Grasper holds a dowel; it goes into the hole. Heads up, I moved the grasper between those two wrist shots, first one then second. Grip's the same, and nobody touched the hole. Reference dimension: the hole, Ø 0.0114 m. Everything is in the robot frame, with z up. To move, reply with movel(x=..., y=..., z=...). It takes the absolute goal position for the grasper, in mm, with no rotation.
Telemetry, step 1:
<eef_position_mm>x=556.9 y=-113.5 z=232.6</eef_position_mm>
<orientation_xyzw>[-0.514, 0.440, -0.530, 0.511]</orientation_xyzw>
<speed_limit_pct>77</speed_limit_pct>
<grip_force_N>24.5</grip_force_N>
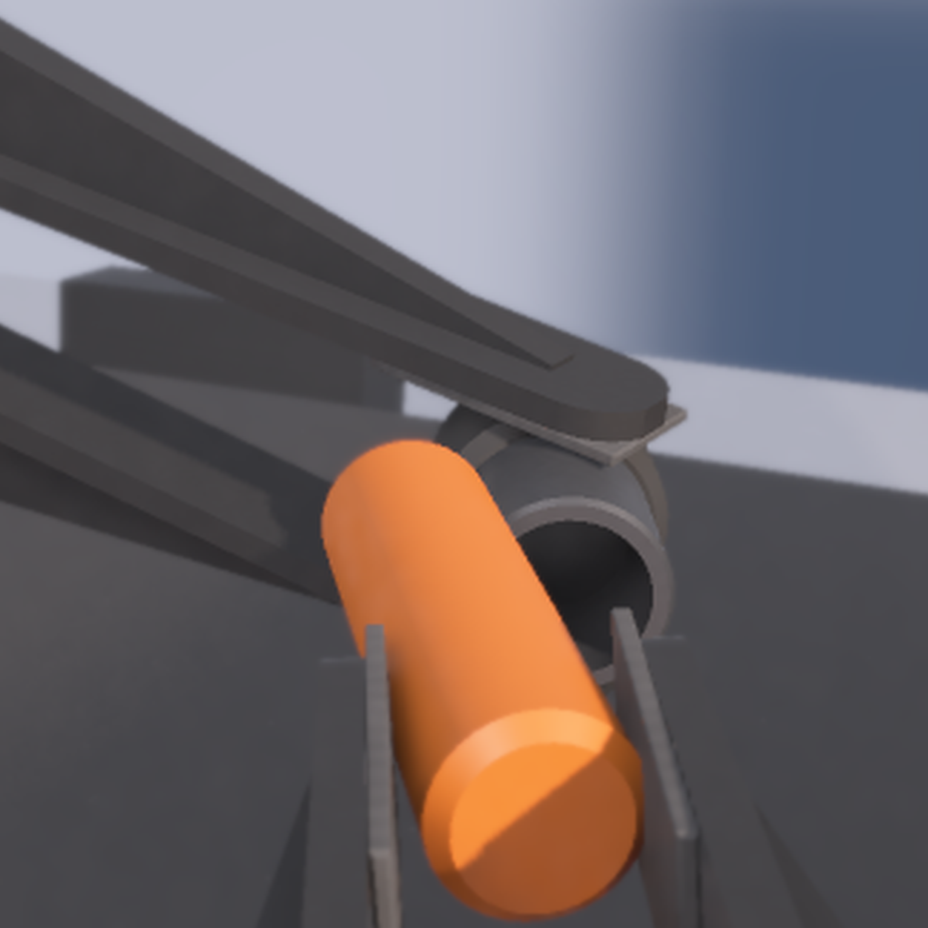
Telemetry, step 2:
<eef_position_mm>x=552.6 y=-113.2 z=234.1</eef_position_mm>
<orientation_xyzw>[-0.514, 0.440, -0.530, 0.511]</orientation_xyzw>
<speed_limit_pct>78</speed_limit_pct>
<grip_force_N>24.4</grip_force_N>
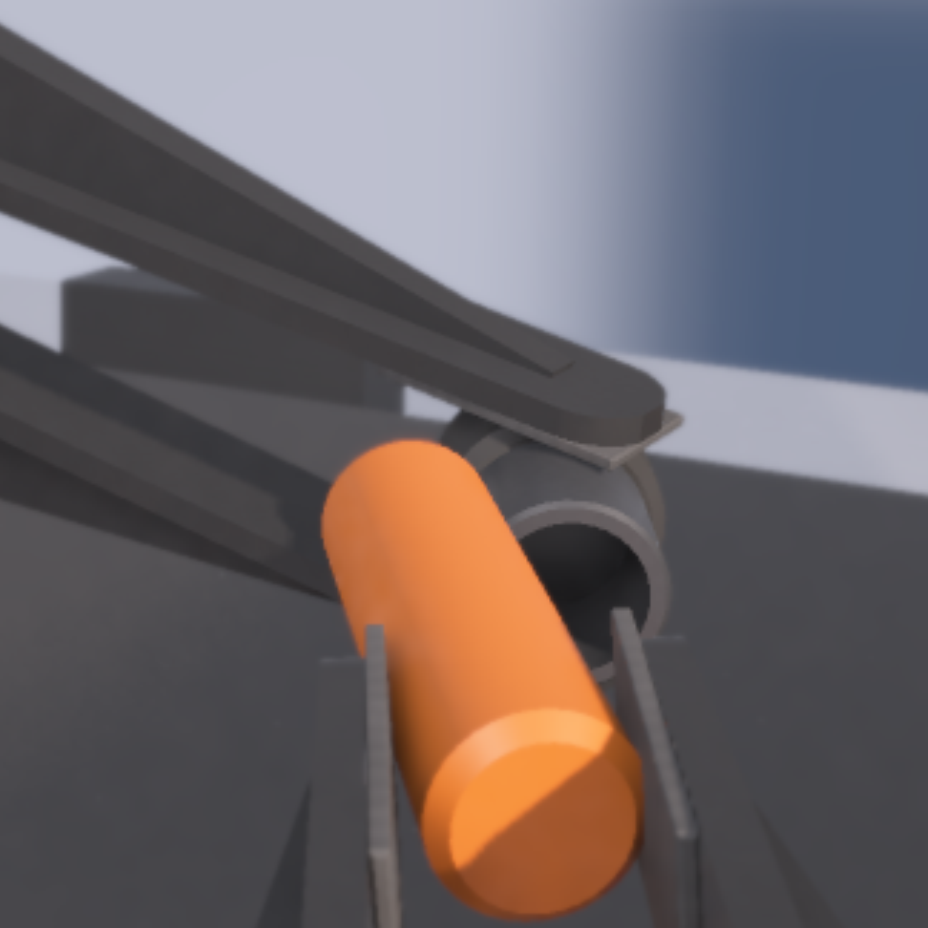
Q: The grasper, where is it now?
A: x=552.6 y=-113.2 z=234.1
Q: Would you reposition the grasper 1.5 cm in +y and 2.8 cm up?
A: movel(x=552.6, y=-98.2, z=262.1)
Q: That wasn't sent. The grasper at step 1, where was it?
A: x=556.9 y=-113.5 z=232.6
